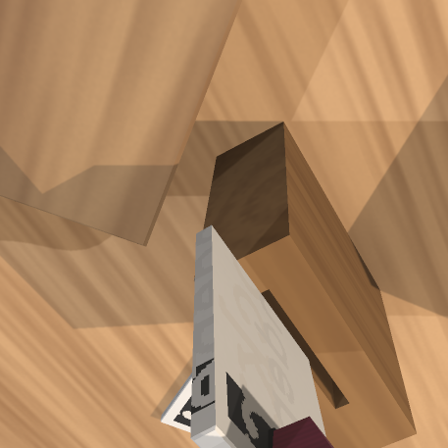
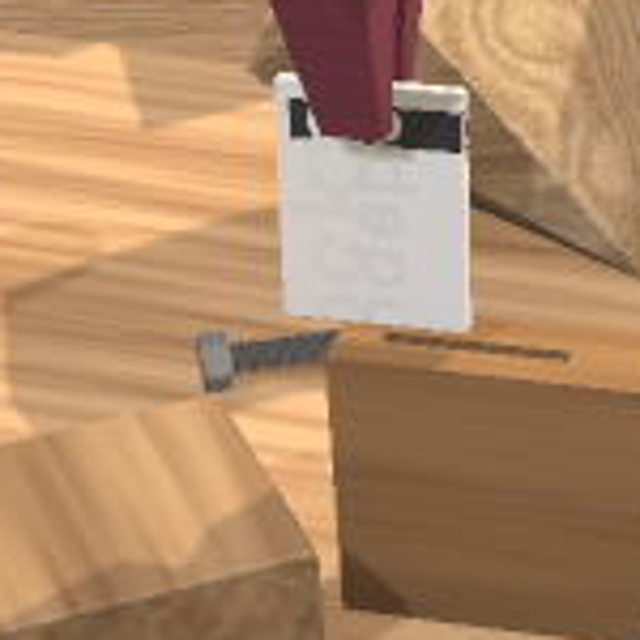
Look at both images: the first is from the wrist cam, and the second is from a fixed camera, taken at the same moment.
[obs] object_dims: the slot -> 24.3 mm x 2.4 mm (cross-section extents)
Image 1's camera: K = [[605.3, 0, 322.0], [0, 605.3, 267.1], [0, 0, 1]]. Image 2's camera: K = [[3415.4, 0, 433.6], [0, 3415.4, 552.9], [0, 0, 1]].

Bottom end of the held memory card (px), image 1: (256, 300)
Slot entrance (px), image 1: (304, 353)
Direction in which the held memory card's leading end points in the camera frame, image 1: [-0.16, -0.51, 0.85]
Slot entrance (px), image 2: (475, 346)
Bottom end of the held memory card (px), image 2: (377, 321)
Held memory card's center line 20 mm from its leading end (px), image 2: (372, 174)
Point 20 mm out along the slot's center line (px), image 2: (469, 206)
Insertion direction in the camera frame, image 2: [0.05, 0.82, 0.57]
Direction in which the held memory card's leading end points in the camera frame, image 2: [0.02, 0.88, 0.48]
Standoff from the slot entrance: 2 mm
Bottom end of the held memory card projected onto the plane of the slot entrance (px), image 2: (378, 336)
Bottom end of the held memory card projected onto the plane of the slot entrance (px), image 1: (257, 290)
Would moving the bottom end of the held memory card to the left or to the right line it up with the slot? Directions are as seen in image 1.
Right
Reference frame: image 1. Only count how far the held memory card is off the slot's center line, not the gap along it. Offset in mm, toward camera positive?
11 mm
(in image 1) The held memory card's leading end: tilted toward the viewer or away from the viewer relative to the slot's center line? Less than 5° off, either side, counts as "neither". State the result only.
neither
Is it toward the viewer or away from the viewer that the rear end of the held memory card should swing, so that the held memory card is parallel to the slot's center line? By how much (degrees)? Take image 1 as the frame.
Away, 3°
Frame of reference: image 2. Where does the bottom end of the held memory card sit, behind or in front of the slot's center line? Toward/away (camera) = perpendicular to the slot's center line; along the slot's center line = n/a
Behind
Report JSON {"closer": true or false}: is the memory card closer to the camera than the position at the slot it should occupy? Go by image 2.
{"closer": false}
